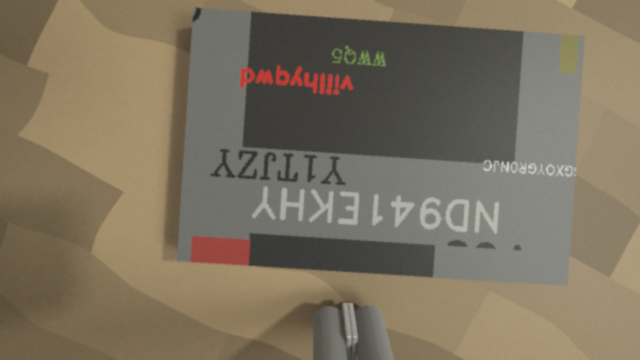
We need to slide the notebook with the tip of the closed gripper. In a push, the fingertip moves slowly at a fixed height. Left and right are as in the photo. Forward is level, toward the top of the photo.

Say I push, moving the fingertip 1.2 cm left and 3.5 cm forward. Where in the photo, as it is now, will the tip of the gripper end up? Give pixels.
[313, 218]

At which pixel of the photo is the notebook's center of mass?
[378, 149]

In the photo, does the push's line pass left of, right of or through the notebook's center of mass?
Left of it

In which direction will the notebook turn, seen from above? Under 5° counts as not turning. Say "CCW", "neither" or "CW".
CW
